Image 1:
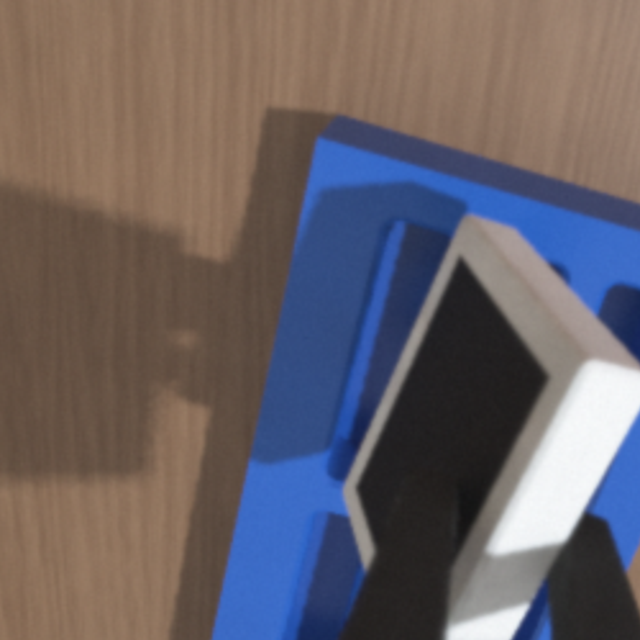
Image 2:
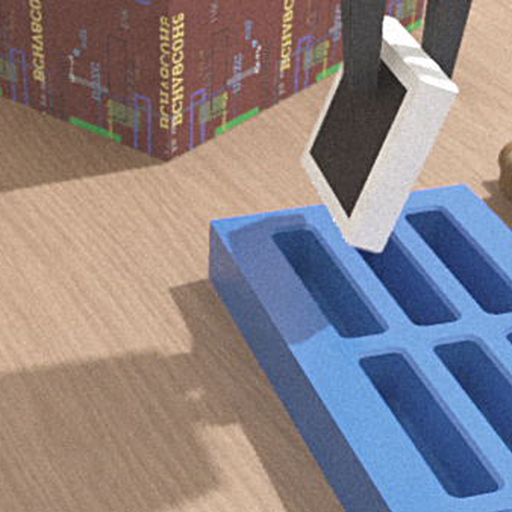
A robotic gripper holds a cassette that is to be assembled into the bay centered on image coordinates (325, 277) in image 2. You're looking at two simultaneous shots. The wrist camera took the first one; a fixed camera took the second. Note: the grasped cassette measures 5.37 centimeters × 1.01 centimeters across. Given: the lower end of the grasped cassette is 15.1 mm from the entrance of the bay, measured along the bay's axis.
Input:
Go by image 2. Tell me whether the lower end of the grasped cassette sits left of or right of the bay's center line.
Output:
Right

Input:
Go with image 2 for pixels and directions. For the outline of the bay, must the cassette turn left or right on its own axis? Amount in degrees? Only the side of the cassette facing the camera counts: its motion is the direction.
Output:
Right, 8 degrees

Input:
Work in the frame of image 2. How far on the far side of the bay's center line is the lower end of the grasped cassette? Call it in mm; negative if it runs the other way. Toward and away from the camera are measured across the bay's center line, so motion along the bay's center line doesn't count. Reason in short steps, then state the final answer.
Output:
Image 2: leading end at [337, 206], bay at [325, 277]
Image 1: leading end at [425, 366], bay at [385, 367]
Let g be the gap along the axis, d the offset away from image 2's camera, and s the offset to the right in image 2
s ≈ 1.4 mm
In image 2 it looks 19.2 mm out along the axis: 0.85 g + 0.52 d = 19.2
In image 1 it looks -1.8 mm out along the axis: 0.48 g - 0.8 d + 0.36 s = -1.8
Solving: g = 15.2 mm, d = 12.0 mm
Answer: 12.0

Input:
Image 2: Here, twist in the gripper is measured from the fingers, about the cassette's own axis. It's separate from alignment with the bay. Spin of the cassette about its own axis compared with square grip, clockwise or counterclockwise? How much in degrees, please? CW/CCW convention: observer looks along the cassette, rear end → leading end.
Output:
Clockwise, 7 degrees

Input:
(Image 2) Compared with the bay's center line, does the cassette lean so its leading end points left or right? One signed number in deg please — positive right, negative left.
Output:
-18

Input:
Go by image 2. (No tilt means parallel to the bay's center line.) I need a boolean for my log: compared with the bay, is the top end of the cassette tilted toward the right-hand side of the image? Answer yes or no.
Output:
yes

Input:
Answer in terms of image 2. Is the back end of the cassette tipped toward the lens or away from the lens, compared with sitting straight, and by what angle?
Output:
Away from the lens, 10°

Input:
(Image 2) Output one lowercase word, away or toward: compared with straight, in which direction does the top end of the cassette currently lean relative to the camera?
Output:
away
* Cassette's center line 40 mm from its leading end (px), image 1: [509, 531]
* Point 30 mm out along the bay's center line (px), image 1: [359, 460]
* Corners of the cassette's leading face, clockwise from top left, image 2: [301, 163], [328, 171], [378, 253], [348, 245]
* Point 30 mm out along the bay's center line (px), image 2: [334, 176]
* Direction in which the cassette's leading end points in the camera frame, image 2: [-0.32, 0.80, 0.50]
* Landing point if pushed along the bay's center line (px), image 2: [333, 254]
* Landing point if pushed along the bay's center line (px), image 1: [432, 327]

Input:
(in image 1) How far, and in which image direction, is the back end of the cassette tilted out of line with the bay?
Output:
21° to the right

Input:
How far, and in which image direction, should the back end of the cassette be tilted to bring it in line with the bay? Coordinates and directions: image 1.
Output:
21° to the left
